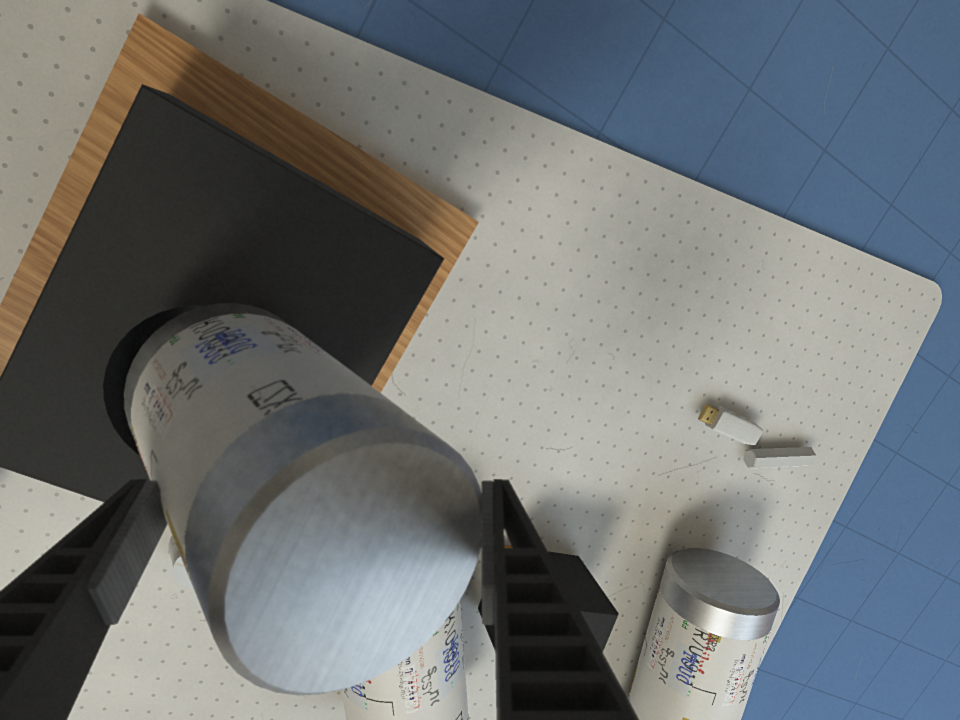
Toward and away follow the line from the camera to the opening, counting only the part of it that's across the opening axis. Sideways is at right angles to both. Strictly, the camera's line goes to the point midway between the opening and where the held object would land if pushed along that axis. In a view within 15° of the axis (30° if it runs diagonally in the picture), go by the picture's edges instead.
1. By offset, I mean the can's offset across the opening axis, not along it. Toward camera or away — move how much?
6.4 mm away from the camera.
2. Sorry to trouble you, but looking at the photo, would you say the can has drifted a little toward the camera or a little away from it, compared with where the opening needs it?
toward
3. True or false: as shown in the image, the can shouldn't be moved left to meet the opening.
False
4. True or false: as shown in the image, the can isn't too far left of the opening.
True
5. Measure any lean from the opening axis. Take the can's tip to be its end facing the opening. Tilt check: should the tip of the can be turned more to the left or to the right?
right
